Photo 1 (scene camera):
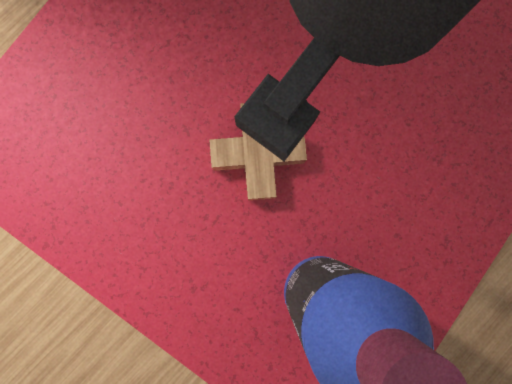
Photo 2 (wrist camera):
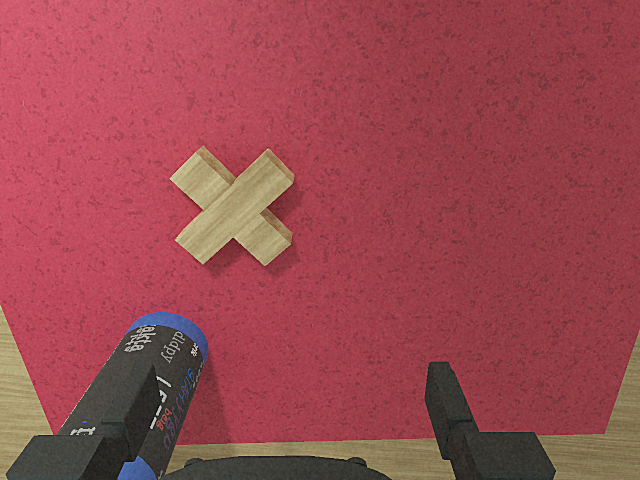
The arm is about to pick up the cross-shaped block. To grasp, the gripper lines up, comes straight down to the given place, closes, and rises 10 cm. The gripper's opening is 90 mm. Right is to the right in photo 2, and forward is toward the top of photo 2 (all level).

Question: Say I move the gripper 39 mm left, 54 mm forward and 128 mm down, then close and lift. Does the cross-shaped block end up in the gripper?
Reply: No.
